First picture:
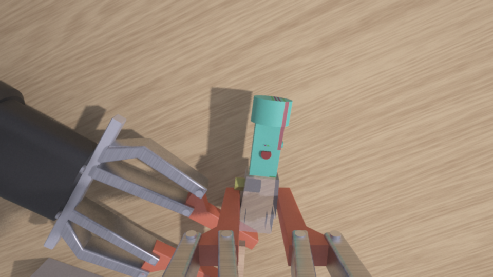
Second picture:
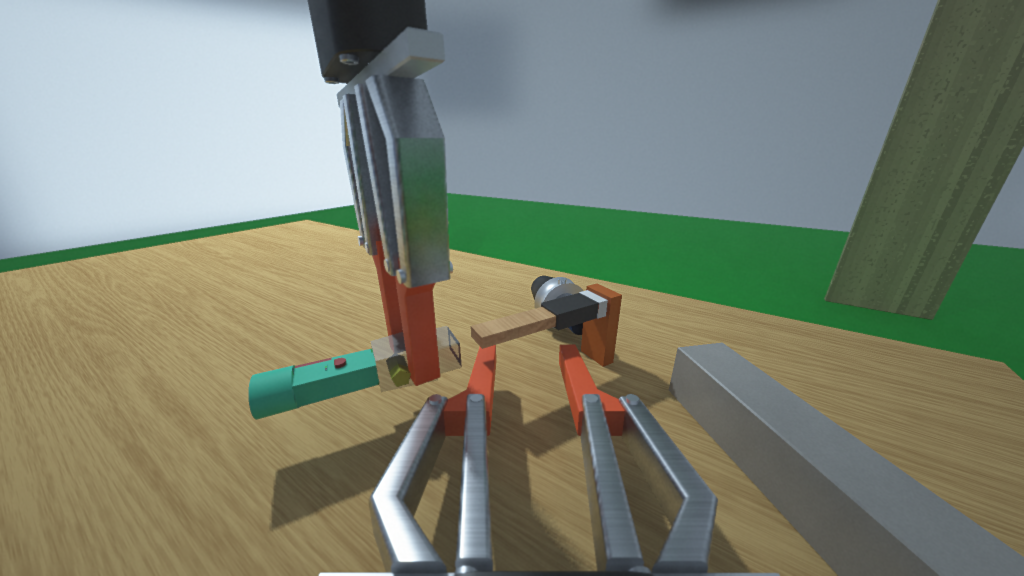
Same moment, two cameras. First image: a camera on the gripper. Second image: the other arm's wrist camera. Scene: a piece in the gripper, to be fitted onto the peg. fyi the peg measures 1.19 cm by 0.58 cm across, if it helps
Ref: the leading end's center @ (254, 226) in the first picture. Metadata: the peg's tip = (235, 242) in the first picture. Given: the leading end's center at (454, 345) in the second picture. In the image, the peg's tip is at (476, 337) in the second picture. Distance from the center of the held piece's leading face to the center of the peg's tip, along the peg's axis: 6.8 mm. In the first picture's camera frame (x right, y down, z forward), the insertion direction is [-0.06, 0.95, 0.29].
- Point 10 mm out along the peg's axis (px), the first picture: (236, 228)
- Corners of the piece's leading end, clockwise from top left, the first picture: (238, 218), (269, 221), (271, 234), (238, 230)
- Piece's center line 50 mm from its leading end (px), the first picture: (265, 148)
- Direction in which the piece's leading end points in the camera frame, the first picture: [-0.12, 0.95, 0.29]
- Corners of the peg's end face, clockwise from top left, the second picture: (470, 325), (481, 337), (482, 348), (471, 336)
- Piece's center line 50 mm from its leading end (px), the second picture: (338, 375)
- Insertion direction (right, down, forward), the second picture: [0.86, -0.19, 0.46]
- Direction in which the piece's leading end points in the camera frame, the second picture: [0.89, -0.18, 0.41]
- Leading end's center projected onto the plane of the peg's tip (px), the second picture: (467, 342)
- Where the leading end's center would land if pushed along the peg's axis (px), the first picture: (253, 235)
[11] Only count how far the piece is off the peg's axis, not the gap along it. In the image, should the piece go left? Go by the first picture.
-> Yes
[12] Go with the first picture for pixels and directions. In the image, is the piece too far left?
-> No
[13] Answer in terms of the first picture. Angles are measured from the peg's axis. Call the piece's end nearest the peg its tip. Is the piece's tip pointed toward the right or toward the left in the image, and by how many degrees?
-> Toward the left, 3°
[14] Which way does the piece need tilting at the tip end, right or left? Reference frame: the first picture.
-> Right
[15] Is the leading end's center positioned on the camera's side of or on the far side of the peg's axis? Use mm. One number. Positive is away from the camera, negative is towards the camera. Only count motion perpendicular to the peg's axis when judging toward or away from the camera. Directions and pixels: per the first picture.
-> 8
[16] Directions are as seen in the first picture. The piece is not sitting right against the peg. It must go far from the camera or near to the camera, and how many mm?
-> Near to the camera, by 8 mm.
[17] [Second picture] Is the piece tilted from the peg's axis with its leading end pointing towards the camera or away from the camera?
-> Towards
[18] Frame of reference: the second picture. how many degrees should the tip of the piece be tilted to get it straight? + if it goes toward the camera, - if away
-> -3°
